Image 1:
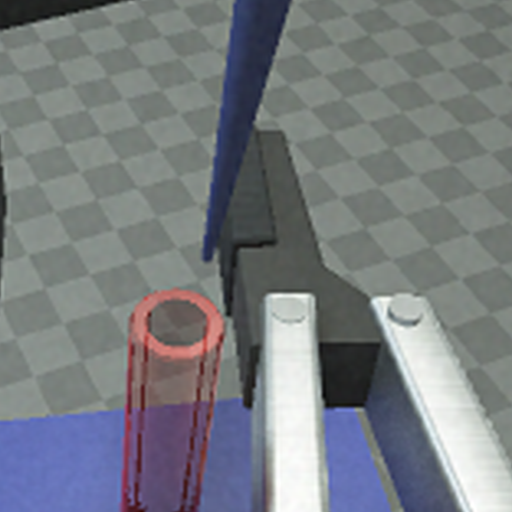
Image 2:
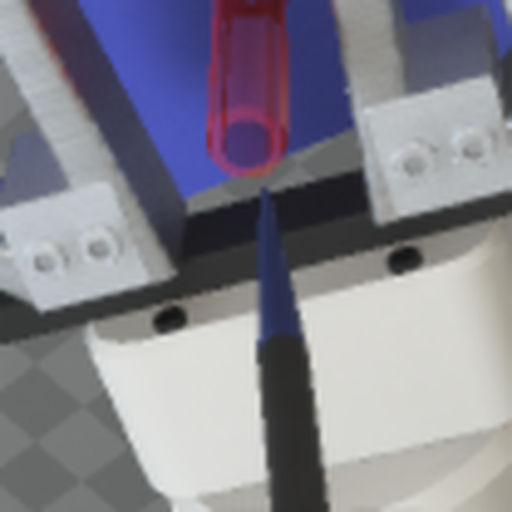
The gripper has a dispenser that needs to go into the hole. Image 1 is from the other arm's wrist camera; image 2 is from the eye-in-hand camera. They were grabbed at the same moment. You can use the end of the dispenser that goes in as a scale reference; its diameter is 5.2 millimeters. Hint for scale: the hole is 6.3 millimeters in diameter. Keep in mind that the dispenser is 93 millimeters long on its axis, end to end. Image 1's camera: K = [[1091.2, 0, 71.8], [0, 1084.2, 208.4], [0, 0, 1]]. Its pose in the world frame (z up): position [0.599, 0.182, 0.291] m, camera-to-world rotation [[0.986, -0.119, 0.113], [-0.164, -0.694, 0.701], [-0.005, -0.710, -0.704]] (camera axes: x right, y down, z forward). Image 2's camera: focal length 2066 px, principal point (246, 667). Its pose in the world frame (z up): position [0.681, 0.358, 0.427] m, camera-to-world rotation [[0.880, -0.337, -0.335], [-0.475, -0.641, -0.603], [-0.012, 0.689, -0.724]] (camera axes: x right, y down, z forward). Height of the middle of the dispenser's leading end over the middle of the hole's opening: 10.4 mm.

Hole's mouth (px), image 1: (177, 322)
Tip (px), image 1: (206, 258)
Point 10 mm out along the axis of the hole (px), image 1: (184, 255)
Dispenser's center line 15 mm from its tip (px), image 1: (233, 132)
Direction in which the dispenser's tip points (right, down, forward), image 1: [-0.07, 0.74, 0.66]
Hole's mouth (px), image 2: (247, 144)
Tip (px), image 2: (264, 190)
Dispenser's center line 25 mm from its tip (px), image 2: (276, 297)
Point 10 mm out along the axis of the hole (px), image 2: (246, 188)
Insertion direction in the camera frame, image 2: [0.01, -0.69, 0.72]
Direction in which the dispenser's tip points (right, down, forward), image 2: [-0.04, -0.63, 0.77]
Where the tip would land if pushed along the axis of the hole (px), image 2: (265, 145)
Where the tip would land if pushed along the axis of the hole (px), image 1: (198, 328)
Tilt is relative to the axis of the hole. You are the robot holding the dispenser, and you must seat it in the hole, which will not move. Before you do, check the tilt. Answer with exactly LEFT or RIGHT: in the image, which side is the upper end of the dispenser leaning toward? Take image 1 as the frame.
RIGHT
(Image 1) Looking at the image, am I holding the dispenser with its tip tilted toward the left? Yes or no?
Yes
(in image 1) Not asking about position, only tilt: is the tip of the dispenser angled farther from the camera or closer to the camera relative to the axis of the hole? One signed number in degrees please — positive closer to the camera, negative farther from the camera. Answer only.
4
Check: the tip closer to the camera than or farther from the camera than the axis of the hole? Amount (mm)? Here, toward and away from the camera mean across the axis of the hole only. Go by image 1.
0.5 mm closer
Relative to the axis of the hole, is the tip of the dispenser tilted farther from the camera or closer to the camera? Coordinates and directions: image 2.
Farther
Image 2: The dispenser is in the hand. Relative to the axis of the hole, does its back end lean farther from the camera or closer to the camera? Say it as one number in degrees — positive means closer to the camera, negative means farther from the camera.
4
